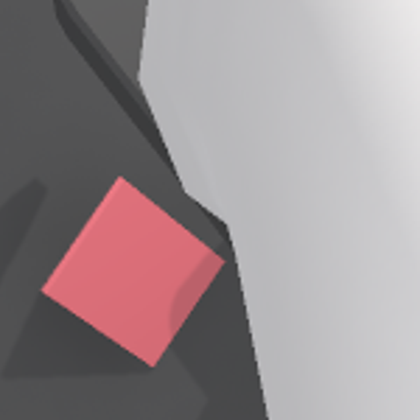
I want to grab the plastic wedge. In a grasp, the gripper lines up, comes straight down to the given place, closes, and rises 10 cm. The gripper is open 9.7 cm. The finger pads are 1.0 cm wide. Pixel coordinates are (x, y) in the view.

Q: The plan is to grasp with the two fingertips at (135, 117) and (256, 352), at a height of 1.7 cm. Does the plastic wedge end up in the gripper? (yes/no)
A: no
